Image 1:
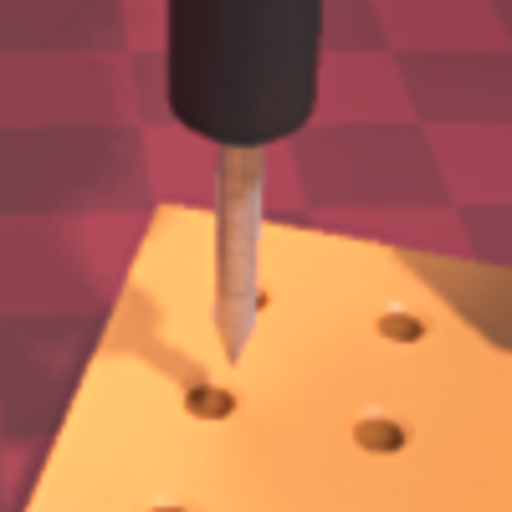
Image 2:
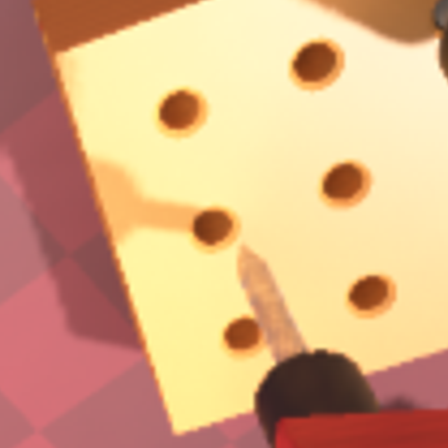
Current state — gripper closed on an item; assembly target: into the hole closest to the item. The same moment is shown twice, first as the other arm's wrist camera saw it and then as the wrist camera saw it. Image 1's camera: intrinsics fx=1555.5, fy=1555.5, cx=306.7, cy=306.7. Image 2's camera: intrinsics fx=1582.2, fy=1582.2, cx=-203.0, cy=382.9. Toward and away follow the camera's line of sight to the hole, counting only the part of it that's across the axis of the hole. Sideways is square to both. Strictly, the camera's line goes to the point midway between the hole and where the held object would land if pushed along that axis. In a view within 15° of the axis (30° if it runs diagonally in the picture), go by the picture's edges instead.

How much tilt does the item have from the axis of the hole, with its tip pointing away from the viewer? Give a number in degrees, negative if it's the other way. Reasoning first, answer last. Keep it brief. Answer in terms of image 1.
If it were straight, the item would be seen about 48° from end-on
It's seen about 43° from end-on
Its tail end leans 48 - 43 = 5° toward the viewer, so its tip points away from the viewer
Final answer: 5
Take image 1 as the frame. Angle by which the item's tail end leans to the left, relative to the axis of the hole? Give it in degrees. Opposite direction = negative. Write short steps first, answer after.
Tip at (233, 365)
30 mm back along its center line: (241, 112)
If it were straight, that would be at (258, 95)
The difference has a component of 15.8 px to the left
At about 12.19 px/mm, that's 15.8 / 12.19 = 1.3 mm
Its tail end leans asin(1.3 / 30) = 2° that way, so its tip points to the right
Final answer: 2
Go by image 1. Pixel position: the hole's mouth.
(210, 396)
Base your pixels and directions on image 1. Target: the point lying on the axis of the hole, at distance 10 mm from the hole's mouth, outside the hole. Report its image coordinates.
(216, 318)
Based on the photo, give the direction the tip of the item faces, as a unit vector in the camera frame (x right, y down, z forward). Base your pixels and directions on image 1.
[-0.06, 0.71, 0.70]
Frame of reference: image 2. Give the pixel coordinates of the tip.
(241, 246)
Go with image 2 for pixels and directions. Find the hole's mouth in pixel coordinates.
(213, 229)
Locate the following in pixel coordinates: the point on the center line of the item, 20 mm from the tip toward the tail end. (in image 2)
(282, 336)
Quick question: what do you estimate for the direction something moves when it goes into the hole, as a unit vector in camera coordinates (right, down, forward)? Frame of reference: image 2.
[0.00, -0.50, 0.86]
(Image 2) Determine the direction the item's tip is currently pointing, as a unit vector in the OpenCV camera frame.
[-0.01, -0.59, 0.81]
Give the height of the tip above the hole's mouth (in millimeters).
5.2 mm
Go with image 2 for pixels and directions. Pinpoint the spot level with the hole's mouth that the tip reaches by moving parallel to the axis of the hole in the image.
(231, 228)
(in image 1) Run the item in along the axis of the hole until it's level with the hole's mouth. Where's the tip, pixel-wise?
(229, 405)
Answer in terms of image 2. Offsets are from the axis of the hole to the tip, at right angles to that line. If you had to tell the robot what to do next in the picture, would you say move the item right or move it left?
I'd say move it left.
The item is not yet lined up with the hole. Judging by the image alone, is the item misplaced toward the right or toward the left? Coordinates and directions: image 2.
Toward the right
